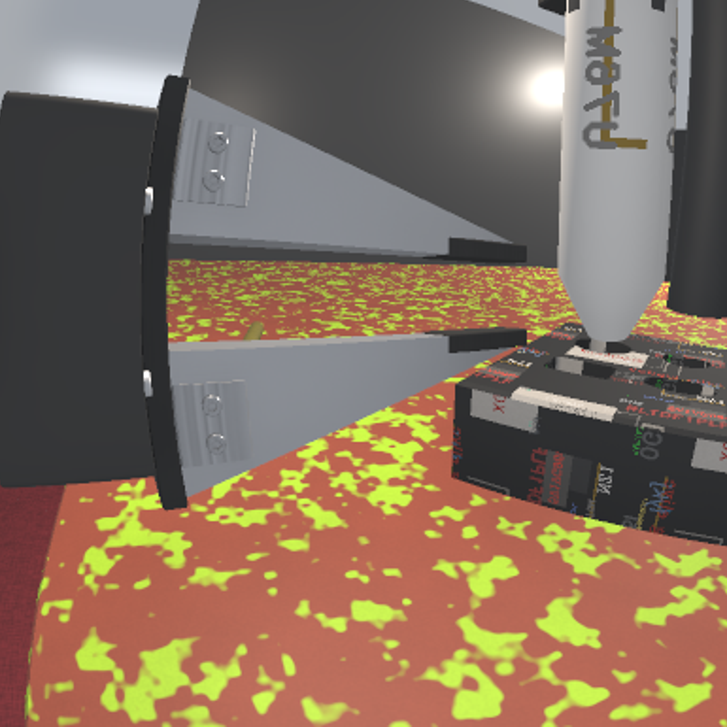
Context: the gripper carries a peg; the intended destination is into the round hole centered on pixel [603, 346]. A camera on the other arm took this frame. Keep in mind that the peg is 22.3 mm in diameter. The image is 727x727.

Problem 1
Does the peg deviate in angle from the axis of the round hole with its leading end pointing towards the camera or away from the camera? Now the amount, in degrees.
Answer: away, 9°
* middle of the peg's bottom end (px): (607, 334)
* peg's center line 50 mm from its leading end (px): (619, 95)
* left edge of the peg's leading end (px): (587, 332)
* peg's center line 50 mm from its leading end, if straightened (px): (636, 103)
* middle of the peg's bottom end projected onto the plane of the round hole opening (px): (593, 435)
